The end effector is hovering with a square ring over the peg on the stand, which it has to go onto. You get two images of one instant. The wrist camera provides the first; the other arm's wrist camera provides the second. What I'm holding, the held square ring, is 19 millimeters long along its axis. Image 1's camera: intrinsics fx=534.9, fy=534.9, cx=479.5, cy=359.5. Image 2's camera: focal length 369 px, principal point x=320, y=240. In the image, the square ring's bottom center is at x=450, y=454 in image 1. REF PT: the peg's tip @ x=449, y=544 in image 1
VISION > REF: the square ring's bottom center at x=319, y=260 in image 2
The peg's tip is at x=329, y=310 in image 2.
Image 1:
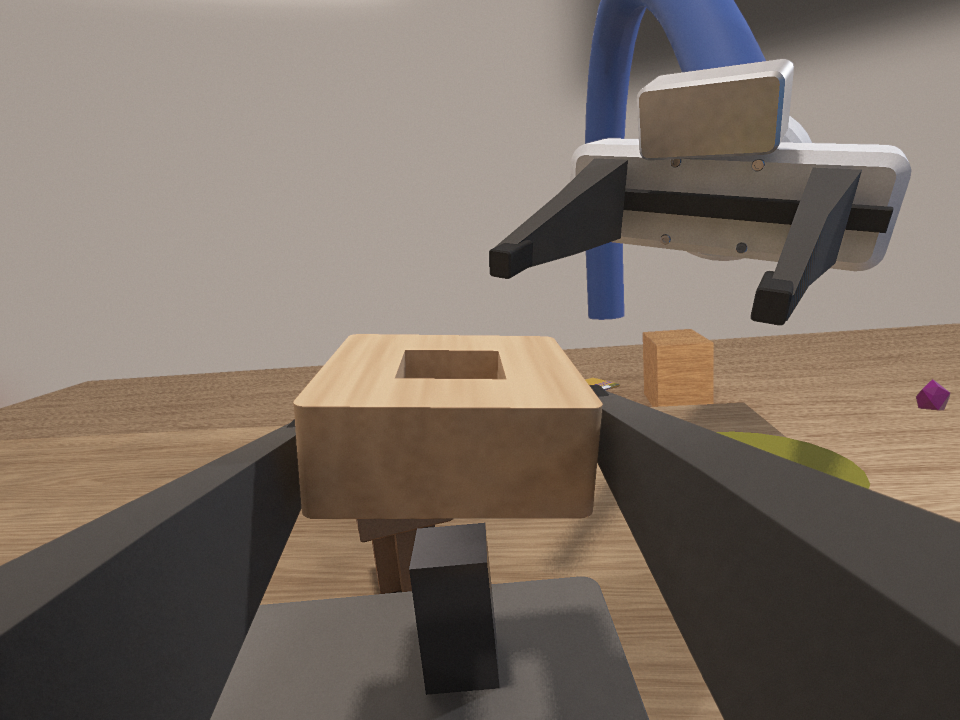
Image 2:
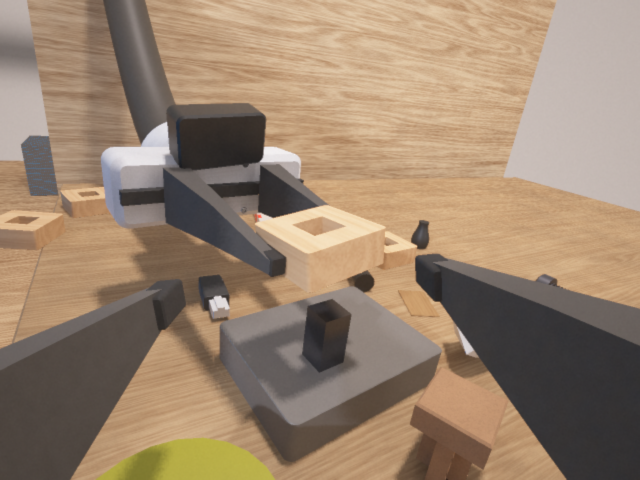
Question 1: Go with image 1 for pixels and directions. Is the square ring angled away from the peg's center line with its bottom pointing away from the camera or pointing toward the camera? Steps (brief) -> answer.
If it were straight, the square ring would be seen about 68° from end-on
It's seen about 64° from end-on
Its tail end leans 68 - 64 = 4° toward the camera, so its bottom points away from the camera
=> away

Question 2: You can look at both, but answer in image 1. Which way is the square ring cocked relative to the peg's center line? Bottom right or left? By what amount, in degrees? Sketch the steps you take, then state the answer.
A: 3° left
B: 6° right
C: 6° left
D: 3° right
Bottom at x=450, y=454
10 mm back along its center line: x=451, y=406
If it were straight, that would be at x=445, y=405
The difference has a component of 5.5 px right
At about 5.17 px/mm, that's 5.5 / 5.17 = 1.1 mm
Its tail end leans asin(1.1 / 10) = 6° that way, so its bottom points left
=> C

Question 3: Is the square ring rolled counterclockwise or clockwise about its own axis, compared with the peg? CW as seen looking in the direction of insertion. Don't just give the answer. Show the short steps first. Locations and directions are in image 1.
Across its bottom, its midline runs from x=332, y=453 to x=566, y=454
Matched to the peg, that would run from x=332, y=452 to x=567, y=455
So it's rolled about 2° counterclockwise
=> counterclockwise

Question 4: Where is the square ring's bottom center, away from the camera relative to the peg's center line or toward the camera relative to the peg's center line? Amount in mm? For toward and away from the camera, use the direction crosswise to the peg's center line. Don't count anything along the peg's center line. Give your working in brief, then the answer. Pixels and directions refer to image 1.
Image 1: bottom at x=450, y=454, peg at x=449, y=544
Image 2: bottom at x=319, y=260, peg at x=329, y=310
Let g be the gap along the axis, d the offset away from image 1's camera, and s the offset to the right in image 1
s ≈ 2.3 mm
In image 1 it looks 16.8 mm out along the axis: 0.86 g + 0.51 d - 0.01 s = 16.8
In image 2 it looks 23.7 mm out along the axis: 0.84 g - 0.37 d - 0.39 s = 23.7
Solving: g = 25.1 mm, d = -9.4 mm
=> toward, 9.4 mm
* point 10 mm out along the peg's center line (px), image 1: x=445, y=503
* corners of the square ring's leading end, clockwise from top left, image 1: x=354, y=410, x=547, y=411, x=595, y=519, x=298, y=520
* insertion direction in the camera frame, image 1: [0.09, 0.97, 0.21]
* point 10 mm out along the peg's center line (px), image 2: x=331, y=293
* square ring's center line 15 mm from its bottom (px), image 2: x=318, y=232
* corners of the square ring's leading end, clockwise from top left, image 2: x=256, y=257, x=327, y=235, x=385, y=263, x=309, y=294
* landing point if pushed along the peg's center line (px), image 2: x=314, y=302
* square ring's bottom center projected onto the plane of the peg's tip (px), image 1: x=463, y=567
